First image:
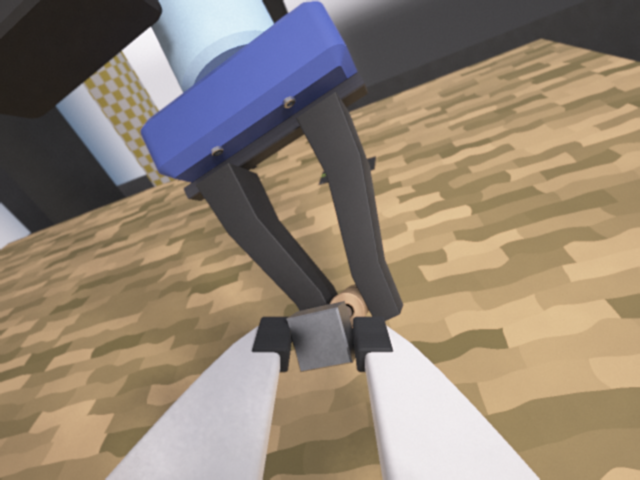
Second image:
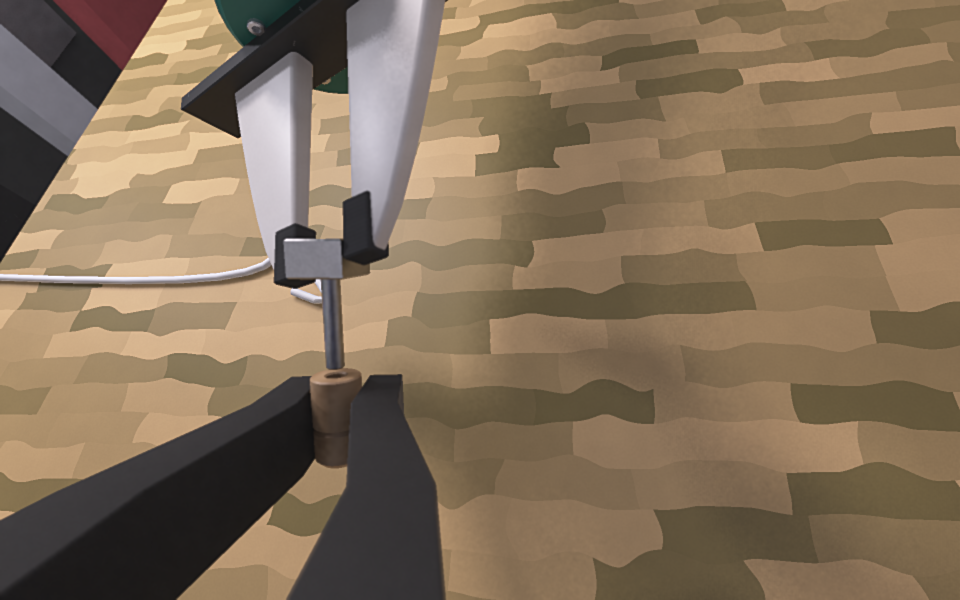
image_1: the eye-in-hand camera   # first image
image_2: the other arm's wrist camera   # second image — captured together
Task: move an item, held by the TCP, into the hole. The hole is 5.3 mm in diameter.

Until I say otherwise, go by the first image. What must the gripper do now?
It's lined up and straight, so push it straight in.
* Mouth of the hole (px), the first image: (346, 311)
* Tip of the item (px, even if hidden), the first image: (345, 312)
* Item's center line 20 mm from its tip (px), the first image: (331, 326)
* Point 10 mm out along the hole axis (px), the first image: (340, 317)
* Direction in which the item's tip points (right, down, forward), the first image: [0.27, -0.05, 0.96]
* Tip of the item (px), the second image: (335, 367)
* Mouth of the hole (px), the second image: (336, 375)
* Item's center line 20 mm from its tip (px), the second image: (331, 293)
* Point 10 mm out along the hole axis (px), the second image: (333, 338)
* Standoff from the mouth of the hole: 2 mm
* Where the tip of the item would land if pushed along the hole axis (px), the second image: (335, 375)
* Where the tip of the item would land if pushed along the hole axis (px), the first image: (346, 311)
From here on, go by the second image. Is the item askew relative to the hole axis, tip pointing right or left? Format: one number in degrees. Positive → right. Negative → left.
0
